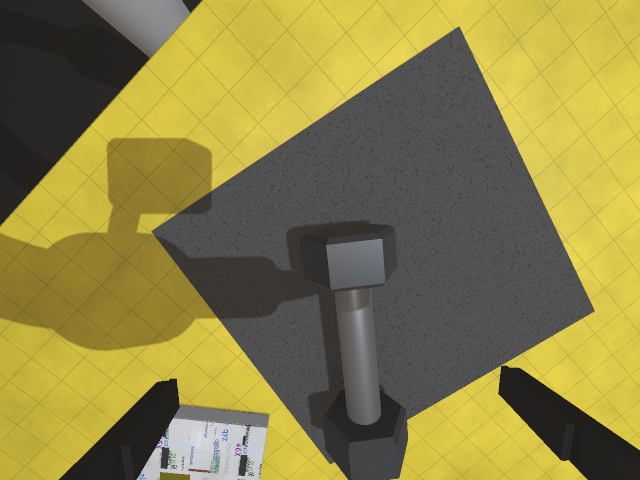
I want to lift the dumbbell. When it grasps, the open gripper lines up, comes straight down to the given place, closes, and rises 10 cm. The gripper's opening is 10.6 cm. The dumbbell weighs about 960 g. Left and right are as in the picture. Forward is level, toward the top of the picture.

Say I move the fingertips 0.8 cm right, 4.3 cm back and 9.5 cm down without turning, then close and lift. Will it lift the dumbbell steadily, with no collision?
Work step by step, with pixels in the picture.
Open fingertips: (259, 349) and (412, 344)
Their height above the table: 2.3 cm
Way in: clear.
The fingers overlap it by 1.5 cm from their tips.
Width at the pads: 2.4 cm
Once gripped, the pads press on it head-on.
Weight: about 960 g
Center of mass: (357, 347), 0.1 cm horizontally from the middle of where it's gripped
The pads can hold that.
Answer: Yes
